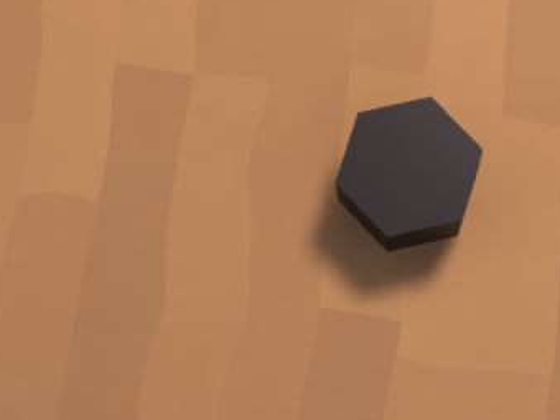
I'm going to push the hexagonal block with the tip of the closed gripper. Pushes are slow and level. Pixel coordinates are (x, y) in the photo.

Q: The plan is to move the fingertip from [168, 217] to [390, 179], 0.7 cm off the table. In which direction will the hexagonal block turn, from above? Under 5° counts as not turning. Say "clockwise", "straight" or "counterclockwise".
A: straight

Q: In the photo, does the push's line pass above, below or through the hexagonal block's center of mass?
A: Through it

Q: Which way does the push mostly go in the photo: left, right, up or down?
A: right
